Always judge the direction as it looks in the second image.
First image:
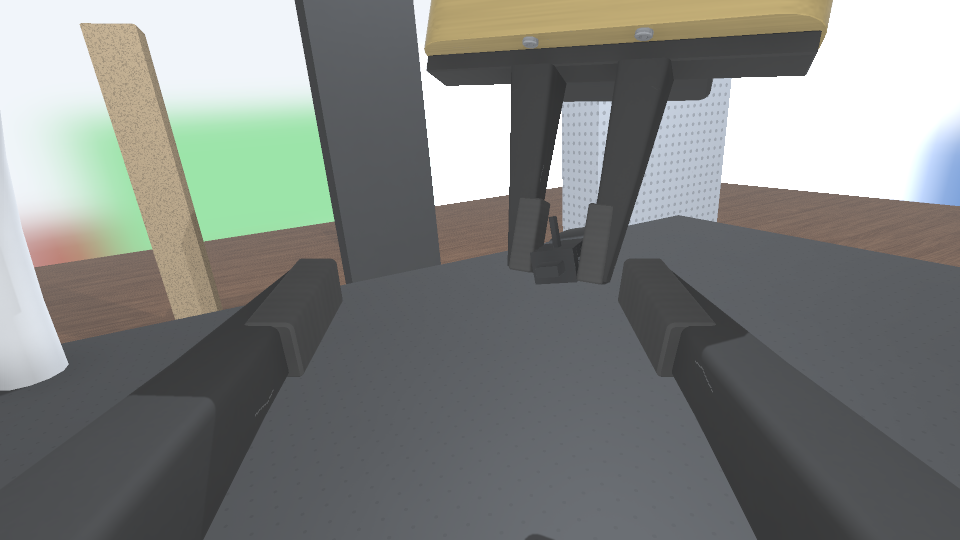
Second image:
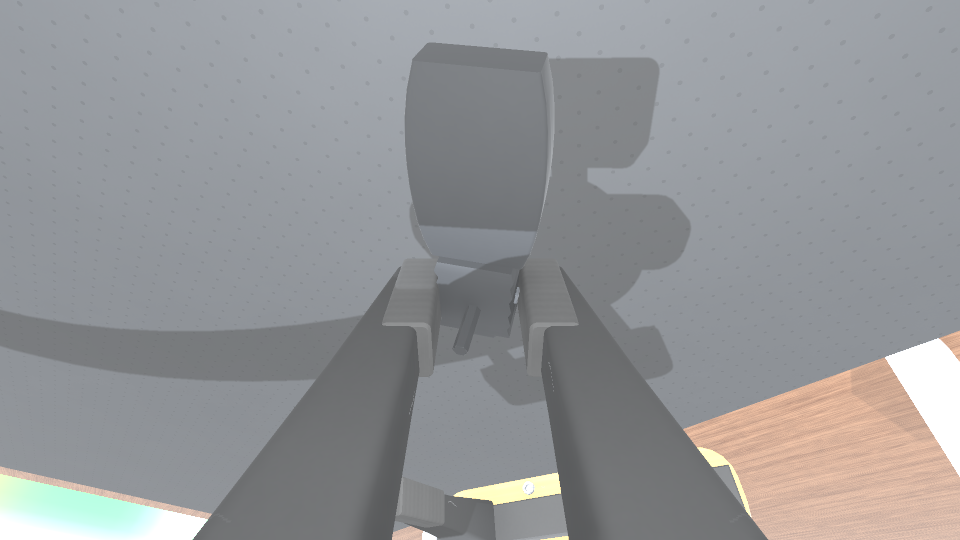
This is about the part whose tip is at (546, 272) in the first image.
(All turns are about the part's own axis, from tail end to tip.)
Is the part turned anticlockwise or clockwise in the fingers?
clockwise
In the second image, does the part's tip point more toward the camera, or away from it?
away
